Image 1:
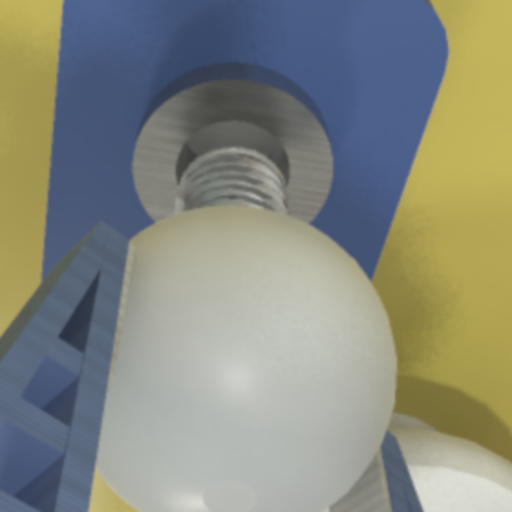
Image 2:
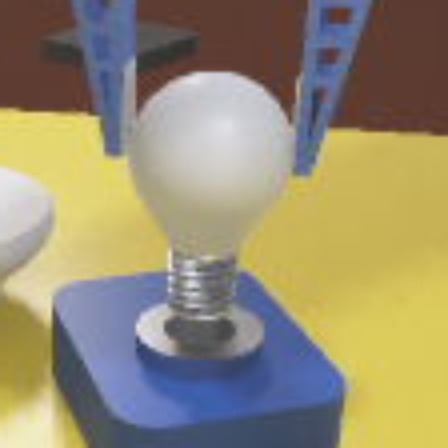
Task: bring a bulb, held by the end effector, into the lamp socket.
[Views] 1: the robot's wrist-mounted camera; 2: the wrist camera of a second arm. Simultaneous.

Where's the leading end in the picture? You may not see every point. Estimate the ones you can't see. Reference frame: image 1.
(232, 193)
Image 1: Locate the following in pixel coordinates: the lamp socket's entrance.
(232, 172)
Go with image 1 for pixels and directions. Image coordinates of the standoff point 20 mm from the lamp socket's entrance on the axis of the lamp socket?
(232, 245)
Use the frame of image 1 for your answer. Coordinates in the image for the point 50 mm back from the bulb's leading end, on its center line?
(230, 441)
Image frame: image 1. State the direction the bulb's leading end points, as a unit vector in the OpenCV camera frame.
[0.00, -0.58, 0.81]
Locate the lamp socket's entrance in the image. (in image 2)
(199, 328)
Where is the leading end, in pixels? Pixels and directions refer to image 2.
(201, 306)
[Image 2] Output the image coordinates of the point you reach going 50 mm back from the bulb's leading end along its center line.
(212, 108)
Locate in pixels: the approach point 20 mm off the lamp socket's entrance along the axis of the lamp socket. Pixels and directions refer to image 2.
(204, 255)
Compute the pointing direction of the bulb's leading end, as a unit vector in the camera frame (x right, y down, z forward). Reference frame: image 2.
[0.03, 0.86, 0.50]
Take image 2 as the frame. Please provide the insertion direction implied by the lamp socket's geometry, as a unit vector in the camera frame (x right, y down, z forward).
[0.03, 0.86, 0.50]
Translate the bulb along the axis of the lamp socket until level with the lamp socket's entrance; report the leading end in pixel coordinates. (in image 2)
(199, 328)
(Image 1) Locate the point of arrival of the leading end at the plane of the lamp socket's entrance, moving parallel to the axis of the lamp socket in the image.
(232, 172)
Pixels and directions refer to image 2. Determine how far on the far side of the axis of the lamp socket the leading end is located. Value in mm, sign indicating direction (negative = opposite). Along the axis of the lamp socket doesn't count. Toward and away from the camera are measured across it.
0
